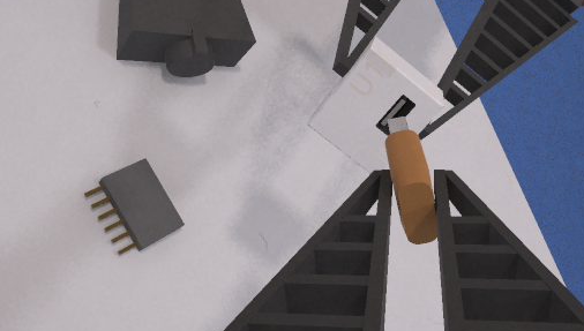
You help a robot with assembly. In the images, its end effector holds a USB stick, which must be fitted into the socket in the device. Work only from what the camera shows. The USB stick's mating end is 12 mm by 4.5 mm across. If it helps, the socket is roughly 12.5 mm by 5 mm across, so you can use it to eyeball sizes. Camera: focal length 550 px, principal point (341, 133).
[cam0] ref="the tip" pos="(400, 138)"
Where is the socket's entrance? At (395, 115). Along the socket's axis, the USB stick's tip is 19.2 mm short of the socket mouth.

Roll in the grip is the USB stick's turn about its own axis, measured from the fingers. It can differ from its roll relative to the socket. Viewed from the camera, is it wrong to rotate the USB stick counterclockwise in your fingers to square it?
Yes
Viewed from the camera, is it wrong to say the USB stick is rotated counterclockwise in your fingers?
No
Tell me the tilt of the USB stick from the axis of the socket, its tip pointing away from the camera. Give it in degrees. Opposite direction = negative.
-8
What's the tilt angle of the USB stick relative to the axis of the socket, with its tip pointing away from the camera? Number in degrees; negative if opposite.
-8
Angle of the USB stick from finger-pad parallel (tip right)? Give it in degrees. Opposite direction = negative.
-8
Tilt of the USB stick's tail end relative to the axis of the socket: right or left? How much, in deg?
right, 10 deg
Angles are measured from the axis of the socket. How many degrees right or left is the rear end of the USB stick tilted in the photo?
10° right.
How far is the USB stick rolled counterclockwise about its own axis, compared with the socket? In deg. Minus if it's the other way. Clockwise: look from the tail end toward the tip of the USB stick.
50
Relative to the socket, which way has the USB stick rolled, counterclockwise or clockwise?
counterclockwise
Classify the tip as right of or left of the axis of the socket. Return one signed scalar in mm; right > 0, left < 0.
2
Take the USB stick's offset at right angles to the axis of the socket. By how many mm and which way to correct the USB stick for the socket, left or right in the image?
2 mm left
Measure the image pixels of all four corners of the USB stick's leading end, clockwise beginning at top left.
(387, 119), (405, 115), (412, 156), (395, 159)
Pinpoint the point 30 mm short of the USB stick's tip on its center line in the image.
(417, 209)
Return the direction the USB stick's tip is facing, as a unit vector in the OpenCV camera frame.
[-0.03, -0.48, 0.88]
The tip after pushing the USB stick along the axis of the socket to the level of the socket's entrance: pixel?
(402, 114)
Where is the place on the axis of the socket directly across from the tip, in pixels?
(392, 139)
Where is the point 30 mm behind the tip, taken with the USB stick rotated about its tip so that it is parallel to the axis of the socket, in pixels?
(395, 190)
